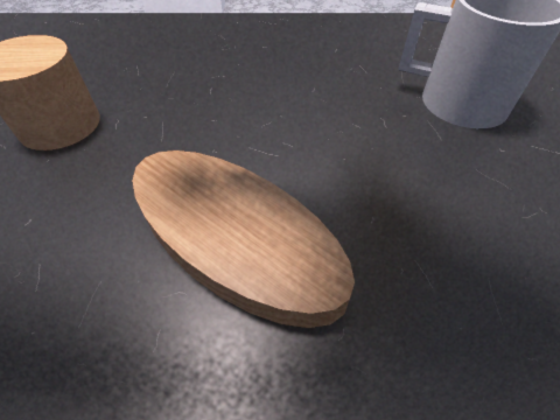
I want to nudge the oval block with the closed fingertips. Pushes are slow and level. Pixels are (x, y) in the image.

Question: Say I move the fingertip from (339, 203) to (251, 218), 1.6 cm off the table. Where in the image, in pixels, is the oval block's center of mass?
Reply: (233, 227)

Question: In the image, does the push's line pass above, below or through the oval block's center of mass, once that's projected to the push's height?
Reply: Through it

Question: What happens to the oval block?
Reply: It slides along with almost no turn.
